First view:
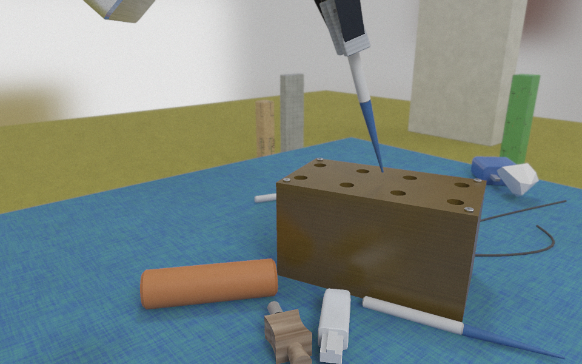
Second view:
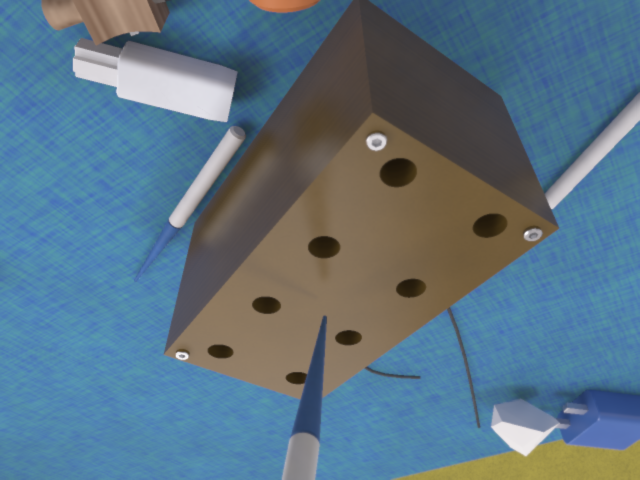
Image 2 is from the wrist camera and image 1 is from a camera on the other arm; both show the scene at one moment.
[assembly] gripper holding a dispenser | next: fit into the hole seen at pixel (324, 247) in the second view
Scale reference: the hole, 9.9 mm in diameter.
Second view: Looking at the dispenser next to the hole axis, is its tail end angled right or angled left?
Left

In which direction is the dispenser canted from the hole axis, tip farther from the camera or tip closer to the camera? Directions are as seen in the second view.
Farther

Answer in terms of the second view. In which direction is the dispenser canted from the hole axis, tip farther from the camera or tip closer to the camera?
Farther

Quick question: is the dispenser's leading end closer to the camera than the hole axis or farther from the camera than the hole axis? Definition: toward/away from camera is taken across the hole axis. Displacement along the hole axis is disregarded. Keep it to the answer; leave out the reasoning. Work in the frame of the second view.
Farther
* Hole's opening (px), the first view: [346, 184]
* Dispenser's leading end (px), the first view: [382, 172]
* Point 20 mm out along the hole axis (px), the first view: [348, 156]
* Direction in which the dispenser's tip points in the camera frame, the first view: [0.31, 0.84, 0.44]
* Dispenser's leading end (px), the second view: [324, 317]
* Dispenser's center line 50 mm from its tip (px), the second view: [305, 436]
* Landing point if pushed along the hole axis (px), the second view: [324, 297]
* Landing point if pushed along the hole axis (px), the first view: [381, 183]
